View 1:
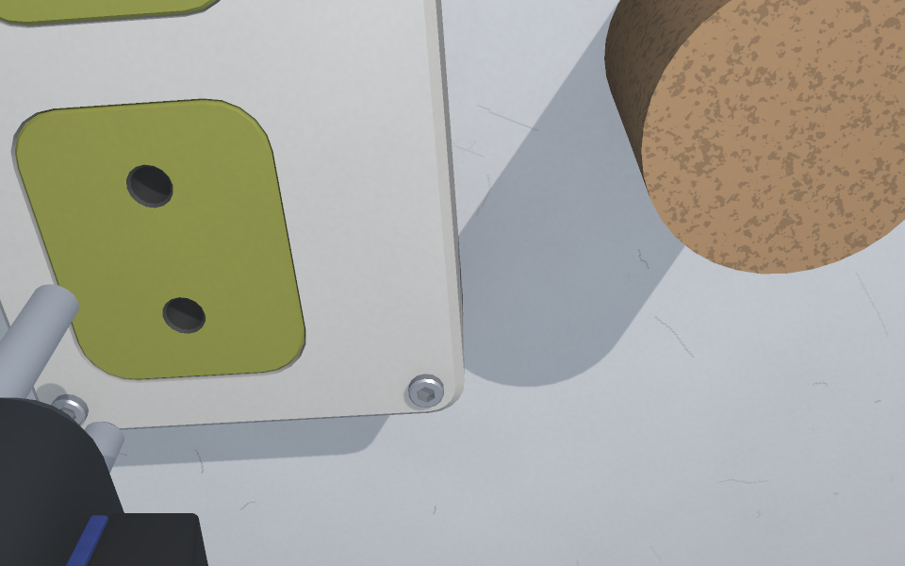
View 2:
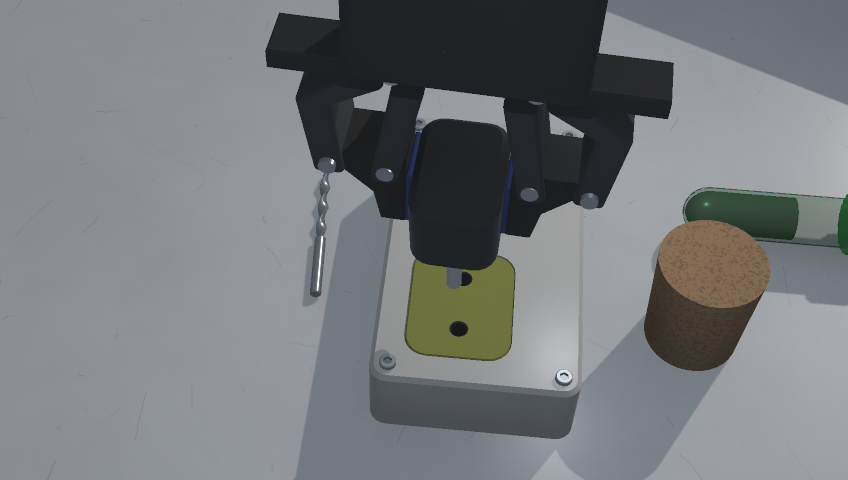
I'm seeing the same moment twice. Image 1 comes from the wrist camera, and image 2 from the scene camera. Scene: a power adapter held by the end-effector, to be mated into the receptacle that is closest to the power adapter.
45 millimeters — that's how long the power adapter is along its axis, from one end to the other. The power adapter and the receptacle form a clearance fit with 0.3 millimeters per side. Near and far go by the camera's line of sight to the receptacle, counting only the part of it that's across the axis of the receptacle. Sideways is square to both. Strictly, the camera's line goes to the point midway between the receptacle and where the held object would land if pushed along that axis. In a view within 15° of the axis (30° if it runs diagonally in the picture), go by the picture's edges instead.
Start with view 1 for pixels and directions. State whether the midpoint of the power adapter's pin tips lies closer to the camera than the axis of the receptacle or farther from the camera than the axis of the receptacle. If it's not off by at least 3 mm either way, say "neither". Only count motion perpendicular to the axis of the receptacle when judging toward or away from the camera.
neither

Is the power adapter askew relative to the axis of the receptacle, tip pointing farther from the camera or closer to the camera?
closer

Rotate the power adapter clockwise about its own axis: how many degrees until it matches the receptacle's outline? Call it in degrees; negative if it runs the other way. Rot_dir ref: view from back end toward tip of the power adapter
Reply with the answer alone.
-3.9

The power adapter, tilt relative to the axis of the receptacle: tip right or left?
left

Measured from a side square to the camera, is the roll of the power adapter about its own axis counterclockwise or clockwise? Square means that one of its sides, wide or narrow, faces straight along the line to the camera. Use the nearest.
counterclockwise
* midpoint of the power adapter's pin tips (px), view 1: (83, 369)
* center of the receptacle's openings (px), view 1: (167, 253)
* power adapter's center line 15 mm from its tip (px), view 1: (23, 481)
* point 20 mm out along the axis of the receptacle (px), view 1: (114, 338)
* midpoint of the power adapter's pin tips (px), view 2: (458, 255)
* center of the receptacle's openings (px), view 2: (460, 303)
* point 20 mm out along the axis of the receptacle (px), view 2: (464, 263)
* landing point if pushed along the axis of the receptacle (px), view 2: (454, 304)
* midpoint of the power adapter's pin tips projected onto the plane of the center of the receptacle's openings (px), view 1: (155, 260)
